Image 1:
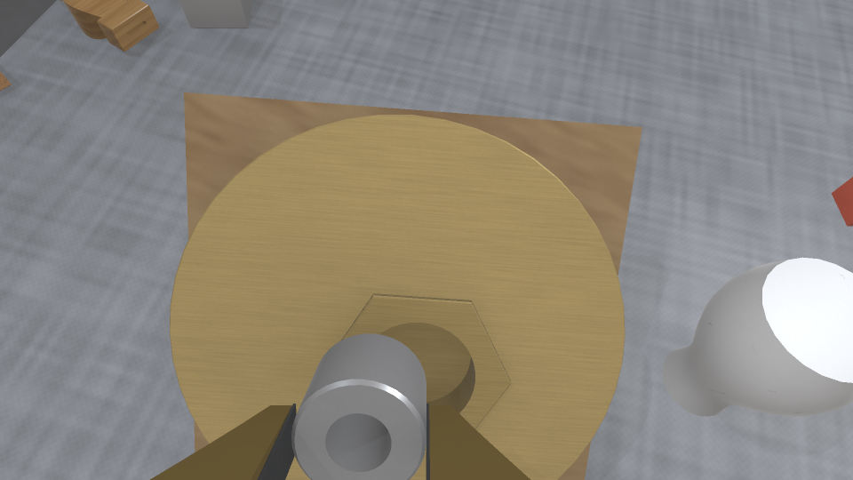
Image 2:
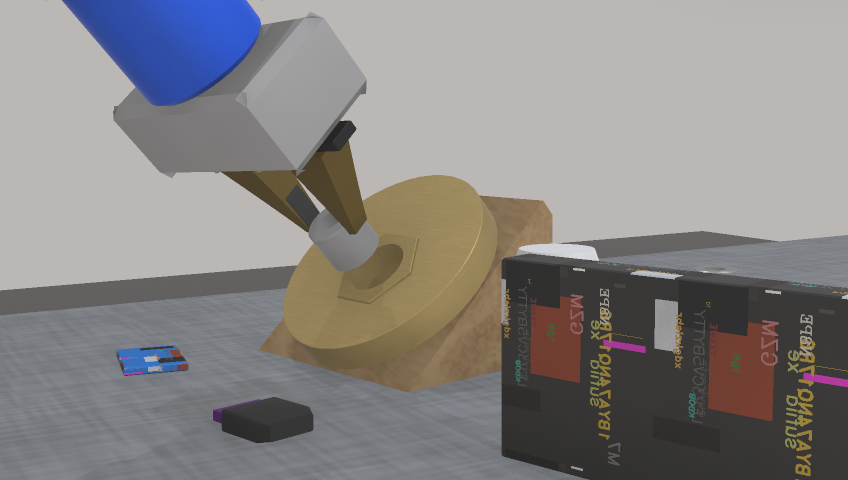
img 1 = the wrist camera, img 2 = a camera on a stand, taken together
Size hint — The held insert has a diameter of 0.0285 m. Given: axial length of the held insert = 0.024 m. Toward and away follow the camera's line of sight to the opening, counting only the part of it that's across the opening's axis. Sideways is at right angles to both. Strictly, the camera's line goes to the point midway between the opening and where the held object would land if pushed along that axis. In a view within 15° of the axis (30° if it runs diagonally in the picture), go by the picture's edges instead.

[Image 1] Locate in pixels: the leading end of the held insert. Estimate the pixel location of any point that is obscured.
(370, 385)
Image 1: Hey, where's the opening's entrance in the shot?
(416, 377)
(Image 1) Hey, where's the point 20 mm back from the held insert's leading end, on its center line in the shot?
(360, 431)
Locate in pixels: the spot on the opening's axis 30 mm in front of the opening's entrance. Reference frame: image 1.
(414, 445)
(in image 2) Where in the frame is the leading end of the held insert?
(355, 251)
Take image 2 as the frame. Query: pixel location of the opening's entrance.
(376, 266)
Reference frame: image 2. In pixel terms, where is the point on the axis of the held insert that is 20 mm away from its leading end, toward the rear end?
(335, 225)
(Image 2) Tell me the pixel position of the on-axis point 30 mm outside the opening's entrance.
(345, 227)
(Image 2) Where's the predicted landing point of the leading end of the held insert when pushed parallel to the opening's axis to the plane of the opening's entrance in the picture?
(364, 262)
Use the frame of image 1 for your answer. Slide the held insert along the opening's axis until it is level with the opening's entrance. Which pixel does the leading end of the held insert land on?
(373, 369)
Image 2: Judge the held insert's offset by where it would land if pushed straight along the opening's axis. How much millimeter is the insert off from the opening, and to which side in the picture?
3.8 mm to the left
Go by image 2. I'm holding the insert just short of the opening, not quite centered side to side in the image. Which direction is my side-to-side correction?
Rightward.
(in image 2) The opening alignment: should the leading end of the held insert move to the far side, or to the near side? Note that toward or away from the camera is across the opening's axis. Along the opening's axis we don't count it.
near side
